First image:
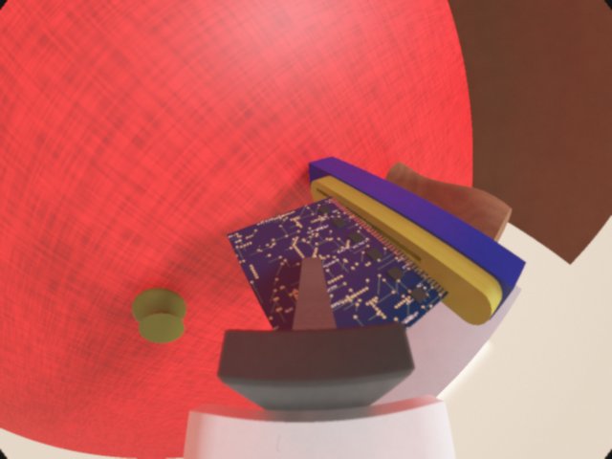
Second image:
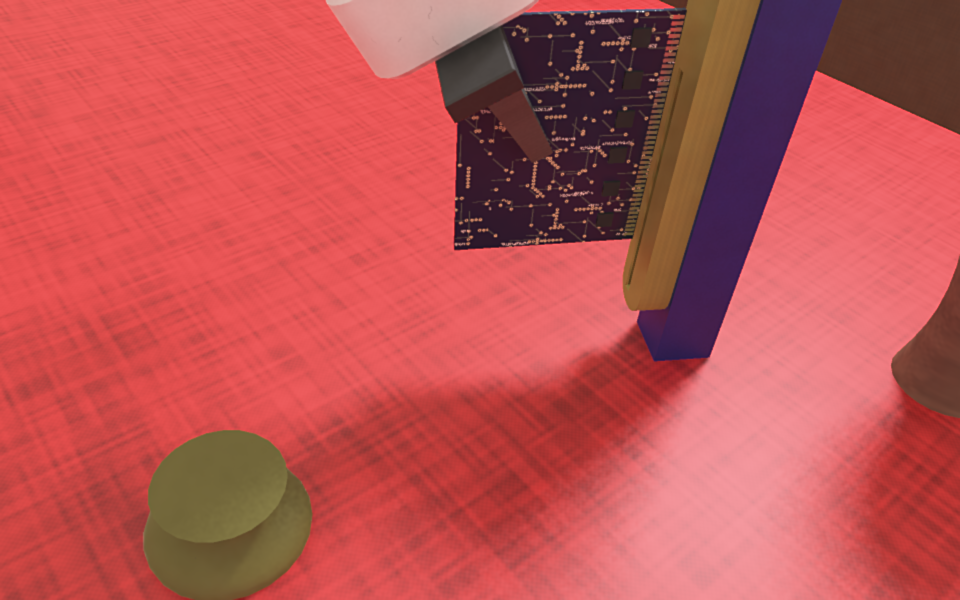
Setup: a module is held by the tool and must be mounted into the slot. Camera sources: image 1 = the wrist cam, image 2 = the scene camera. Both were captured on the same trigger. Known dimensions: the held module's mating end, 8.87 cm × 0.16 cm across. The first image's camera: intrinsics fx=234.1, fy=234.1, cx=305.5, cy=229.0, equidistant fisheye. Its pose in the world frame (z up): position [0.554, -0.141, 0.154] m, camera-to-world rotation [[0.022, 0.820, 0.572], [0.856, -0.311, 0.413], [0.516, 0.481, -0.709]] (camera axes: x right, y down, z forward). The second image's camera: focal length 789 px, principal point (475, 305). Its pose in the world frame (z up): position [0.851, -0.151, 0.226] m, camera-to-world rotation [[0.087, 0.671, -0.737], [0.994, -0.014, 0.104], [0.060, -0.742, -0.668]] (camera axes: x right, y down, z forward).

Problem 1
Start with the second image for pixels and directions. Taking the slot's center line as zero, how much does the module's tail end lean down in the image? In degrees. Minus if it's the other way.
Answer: +1.2

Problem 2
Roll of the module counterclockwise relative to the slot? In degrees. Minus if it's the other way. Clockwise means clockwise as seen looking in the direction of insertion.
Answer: -3.1

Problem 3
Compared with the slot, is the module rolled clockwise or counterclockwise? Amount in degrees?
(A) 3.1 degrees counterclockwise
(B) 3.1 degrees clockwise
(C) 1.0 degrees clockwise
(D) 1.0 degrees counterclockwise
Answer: B

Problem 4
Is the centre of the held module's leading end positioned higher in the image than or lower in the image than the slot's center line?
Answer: Higher

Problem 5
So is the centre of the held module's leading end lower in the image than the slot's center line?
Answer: No

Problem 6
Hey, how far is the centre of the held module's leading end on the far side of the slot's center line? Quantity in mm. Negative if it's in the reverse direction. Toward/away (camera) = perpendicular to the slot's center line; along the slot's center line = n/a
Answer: -11

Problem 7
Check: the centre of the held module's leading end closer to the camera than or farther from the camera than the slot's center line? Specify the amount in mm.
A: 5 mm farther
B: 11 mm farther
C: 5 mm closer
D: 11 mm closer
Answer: D

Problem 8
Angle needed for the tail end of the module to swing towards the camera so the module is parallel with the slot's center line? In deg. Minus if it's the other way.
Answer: +1.1

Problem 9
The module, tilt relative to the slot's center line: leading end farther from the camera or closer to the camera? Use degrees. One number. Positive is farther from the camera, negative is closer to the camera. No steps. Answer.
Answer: -1.1
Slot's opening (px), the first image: (358, 217)
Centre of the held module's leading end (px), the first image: (381, 236)
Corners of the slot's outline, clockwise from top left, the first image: (316, 187), (418, 257), (417, 261), (316, 191)
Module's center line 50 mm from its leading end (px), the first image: (294, 278)
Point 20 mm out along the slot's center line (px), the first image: (329, 229)
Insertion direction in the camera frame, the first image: [0.85, -0.36, 0.38]
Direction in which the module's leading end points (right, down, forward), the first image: [0.87, -0.34, 0.36]
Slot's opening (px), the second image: (651, 190)
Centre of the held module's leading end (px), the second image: (656, 136)
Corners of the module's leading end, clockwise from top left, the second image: (684, 14), (685, 17), (634, 234), (632, 231)
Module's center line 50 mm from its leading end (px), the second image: (510, 143)
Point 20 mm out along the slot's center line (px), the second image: (596, 192)
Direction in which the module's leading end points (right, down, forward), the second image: [0.99, -0.07, 0.13]
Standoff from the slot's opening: 3 mm
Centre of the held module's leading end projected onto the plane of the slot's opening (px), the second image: (663, 136)
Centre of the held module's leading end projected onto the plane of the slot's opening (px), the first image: (385, 234)
